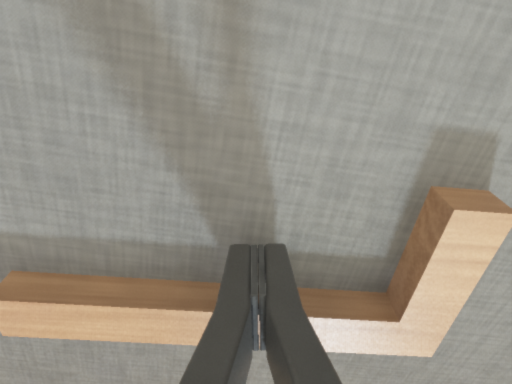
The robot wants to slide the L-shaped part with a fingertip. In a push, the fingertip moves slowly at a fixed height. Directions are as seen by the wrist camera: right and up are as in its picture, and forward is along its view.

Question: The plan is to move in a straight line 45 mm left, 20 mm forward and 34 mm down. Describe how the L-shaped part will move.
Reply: It slides, and turns counterclockwise by about 25° (seen from above).
